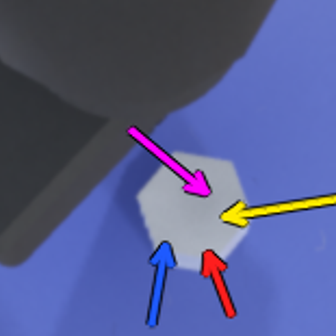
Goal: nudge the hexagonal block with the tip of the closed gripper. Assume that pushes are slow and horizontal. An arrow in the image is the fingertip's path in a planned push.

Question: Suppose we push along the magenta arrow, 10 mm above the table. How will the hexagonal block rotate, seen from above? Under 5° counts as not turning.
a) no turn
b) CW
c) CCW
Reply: b
